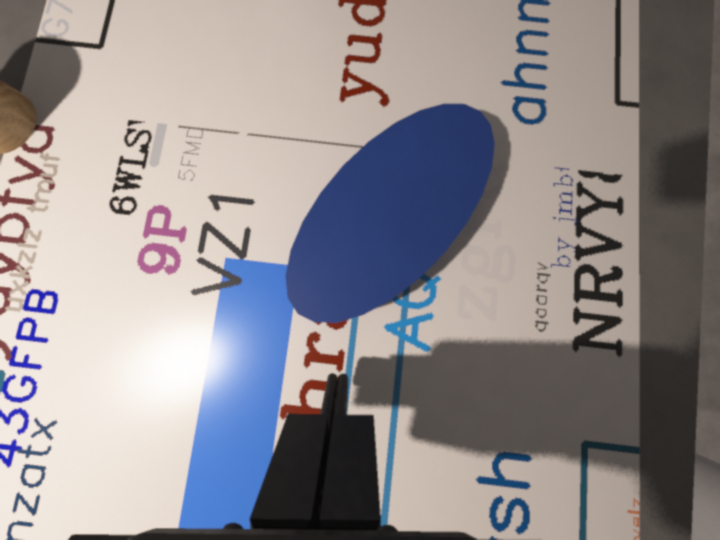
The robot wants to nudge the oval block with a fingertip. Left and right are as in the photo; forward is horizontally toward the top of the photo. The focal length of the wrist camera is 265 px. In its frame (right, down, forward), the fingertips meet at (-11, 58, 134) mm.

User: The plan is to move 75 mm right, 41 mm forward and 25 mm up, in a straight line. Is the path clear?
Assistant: Yes
